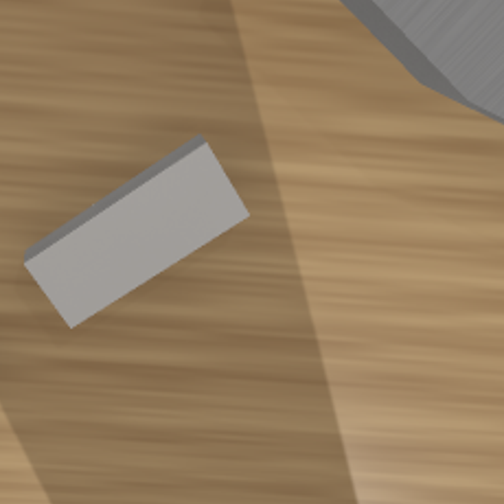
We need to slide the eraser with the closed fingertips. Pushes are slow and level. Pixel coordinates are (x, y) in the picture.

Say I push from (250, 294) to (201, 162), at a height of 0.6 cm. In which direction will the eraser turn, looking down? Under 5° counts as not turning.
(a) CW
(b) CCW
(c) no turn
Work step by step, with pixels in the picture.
In the picture, it goes mostly up.
The center of mass is at (133, 233).
The push's line passes right of the center of mass.
Pushing up, right of the center of mass, turns it counterclockwise.
Answer: b
